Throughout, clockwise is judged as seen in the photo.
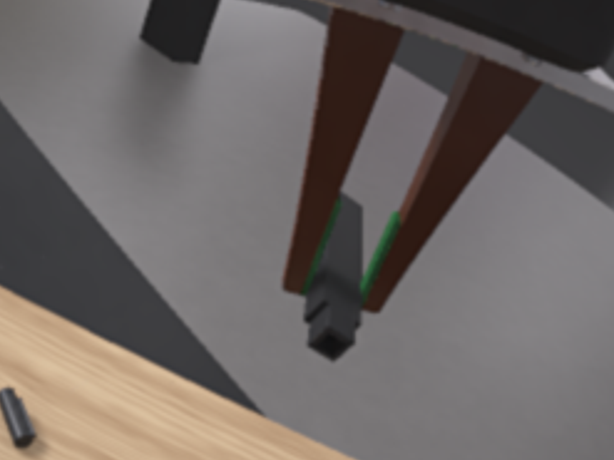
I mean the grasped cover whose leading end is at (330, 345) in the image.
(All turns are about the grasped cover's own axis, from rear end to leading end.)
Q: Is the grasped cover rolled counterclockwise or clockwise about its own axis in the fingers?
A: clockwise
